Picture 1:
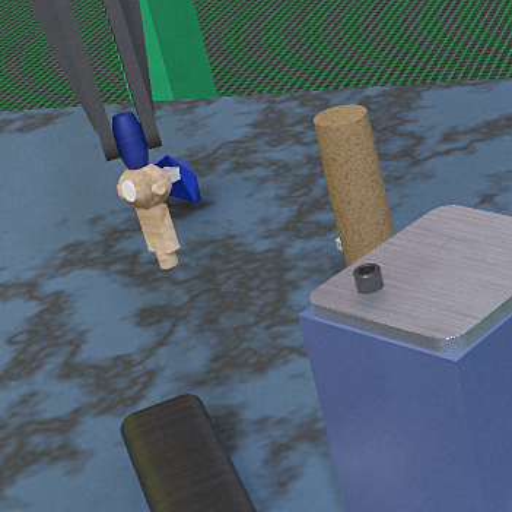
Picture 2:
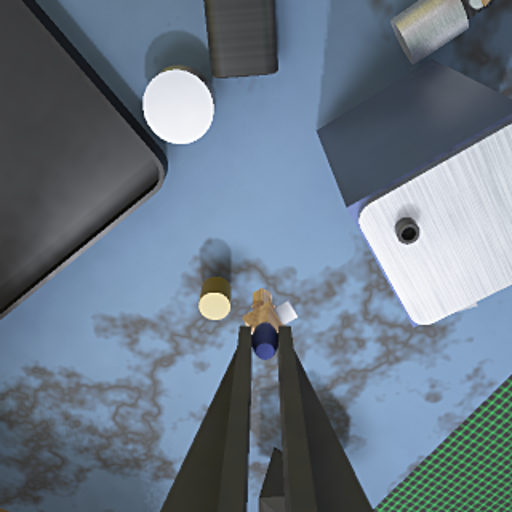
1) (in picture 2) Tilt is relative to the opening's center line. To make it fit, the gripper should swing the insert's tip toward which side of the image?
Right
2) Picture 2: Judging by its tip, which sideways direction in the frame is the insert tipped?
Left
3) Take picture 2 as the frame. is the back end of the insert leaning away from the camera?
no
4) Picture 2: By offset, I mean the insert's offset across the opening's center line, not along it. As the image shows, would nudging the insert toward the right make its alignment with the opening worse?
No
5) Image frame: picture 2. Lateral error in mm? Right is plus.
-52 mm
